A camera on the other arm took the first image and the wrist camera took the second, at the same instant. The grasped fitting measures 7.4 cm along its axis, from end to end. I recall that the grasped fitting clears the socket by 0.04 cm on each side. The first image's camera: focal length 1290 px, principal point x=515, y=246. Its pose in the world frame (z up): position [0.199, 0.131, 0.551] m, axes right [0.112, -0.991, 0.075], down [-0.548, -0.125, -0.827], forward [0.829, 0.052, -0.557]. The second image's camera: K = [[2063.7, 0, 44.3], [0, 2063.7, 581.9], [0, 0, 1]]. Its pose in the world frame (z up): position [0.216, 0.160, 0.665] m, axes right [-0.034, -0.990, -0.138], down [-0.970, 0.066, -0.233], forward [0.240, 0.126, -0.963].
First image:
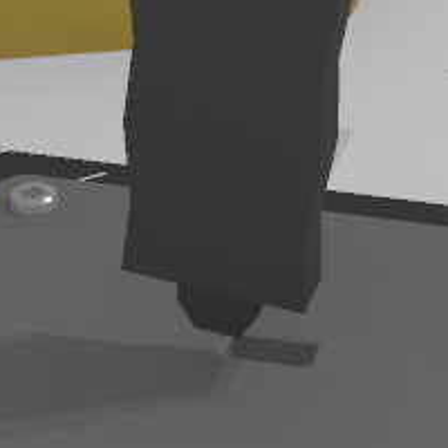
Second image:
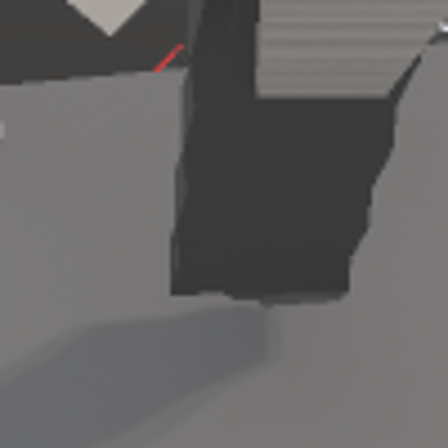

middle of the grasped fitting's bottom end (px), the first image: x=219, y=327
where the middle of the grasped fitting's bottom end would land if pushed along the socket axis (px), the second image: x=255, y=301
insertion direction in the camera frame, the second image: [0.14, 0.23, 0.96]
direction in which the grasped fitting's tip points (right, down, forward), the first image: [-0.18, 0.81, 0.56]
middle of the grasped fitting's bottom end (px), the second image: x=254, y=291
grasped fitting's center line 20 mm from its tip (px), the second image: x=270, y=206
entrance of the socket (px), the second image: x=299, y=285
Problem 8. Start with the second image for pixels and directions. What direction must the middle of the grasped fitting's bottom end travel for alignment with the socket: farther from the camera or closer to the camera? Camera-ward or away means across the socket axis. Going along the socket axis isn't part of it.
farther
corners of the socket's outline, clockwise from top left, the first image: x=232, y=331, x=318, y=342, x=309, y=365, x=221, y=353
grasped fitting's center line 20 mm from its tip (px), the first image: x=231, y=143
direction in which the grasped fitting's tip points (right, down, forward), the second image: [0.03, 0.23, 0.97]
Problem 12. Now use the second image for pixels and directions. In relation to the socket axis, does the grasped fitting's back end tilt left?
no
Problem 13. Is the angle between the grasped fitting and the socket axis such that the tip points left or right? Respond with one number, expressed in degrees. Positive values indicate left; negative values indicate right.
6
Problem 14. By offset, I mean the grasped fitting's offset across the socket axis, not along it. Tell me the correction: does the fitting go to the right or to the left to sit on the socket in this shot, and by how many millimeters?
To the right, 4 millimeters
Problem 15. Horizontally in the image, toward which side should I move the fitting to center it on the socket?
The right.
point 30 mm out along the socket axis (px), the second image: x=292, y=152
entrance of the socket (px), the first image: x=270, y=348
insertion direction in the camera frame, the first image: [-0.07, 0.83, 0.56]
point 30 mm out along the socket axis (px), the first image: x=258, y=58
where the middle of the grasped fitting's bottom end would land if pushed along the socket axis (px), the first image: x=220, y=350
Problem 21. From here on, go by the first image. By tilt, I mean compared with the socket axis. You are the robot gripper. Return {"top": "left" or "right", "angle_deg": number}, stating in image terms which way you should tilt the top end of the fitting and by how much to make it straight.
{"top": "left", "angle_deg": 6}
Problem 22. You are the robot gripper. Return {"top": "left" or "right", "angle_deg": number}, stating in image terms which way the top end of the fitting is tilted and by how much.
{"top": "right", "angle_deg": 6}
